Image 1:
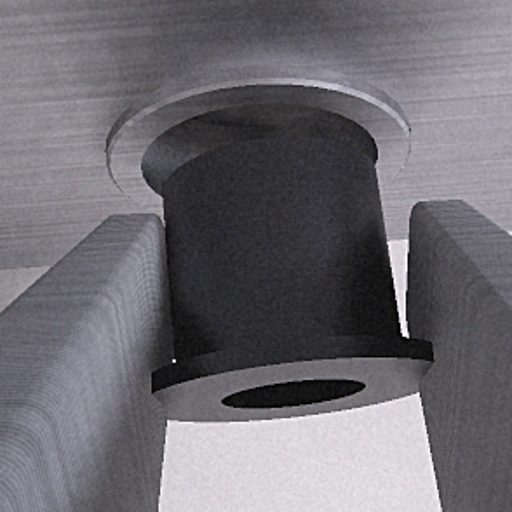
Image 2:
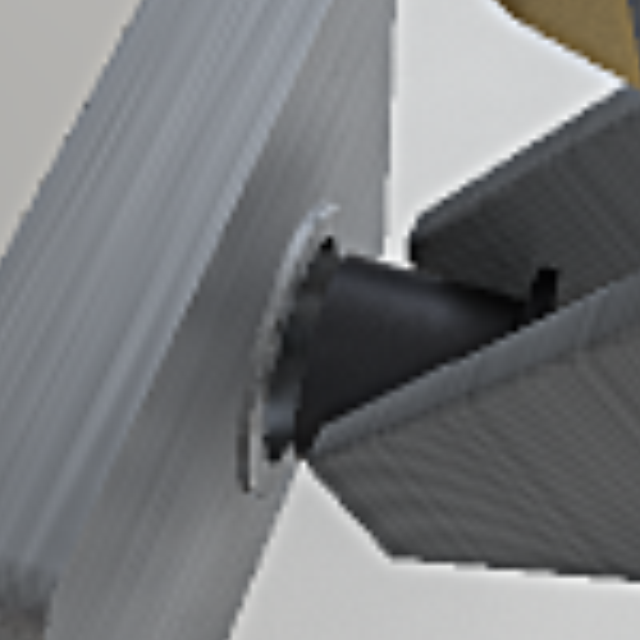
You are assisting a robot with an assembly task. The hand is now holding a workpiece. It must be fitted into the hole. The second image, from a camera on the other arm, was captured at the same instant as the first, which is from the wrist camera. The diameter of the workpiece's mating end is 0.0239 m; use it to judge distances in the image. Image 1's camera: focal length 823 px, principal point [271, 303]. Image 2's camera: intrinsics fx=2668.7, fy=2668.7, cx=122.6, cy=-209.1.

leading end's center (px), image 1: [269, 188]
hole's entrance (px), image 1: [260, 167]
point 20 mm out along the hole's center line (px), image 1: [272, 339]
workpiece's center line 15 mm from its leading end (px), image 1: [284, 316]
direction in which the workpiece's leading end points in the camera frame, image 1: [-0.11, -0.95, 0.28]
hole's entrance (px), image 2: [302, 350]
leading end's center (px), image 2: [322, 355]
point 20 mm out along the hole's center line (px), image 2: [472, 400]
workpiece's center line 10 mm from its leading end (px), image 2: [408, 378]
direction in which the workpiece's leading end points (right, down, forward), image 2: [-0.94, -0.21, 0.25]
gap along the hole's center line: 2.2 mm
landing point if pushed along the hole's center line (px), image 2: [304, 349]
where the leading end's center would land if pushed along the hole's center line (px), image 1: [268, 170]
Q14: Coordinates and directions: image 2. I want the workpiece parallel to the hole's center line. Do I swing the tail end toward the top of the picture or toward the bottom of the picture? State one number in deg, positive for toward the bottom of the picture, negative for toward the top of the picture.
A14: 1
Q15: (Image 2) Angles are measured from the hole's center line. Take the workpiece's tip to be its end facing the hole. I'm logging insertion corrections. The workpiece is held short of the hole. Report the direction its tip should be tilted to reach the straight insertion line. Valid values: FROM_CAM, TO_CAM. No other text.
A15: FROM_CAM
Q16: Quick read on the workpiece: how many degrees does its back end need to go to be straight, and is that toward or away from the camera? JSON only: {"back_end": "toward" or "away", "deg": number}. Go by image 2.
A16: {"back_end": "toward", "deg": 3}
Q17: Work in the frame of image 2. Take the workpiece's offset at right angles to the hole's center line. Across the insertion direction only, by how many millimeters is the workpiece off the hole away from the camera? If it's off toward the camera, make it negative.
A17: +1.3 mm
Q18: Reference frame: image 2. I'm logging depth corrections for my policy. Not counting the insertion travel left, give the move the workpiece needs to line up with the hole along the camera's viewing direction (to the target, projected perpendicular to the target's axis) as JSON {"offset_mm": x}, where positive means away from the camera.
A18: {"offset_mm": -1.3}
